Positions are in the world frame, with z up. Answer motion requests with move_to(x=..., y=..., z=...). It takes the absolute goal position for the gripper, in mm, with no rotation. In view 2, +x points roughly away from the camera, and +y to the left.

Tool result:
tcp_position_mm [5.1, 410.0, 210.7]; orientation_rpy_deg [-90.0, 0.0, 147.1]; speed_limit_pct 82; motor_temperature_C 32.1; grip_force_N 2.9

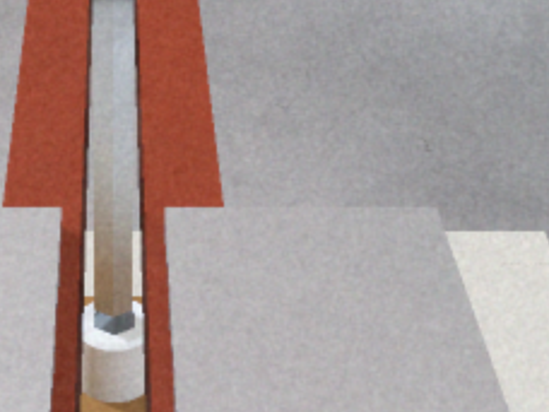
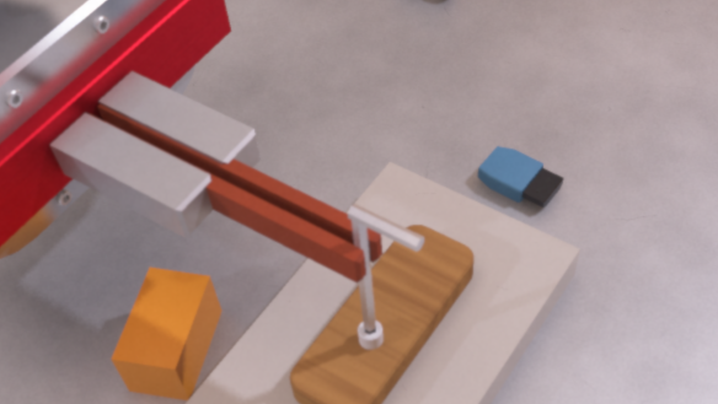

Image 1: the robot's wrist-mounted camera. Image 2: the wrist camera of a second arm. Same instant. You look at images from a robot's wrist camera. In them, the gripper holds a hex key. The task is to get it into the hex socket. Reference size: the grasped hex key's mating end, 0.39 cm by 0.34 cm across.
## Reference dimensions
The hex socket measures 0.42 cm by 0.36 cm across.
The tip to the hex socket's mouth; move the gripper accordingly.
move_to(x=5.0, y=410.1, z=209.2)
